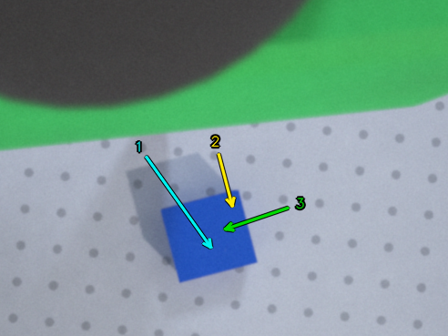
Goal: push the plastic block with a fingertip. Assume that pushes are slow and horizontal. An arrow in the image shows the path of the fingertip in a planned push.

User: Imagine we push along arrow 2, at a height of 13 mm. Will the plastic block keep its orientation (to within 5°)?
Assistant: No.
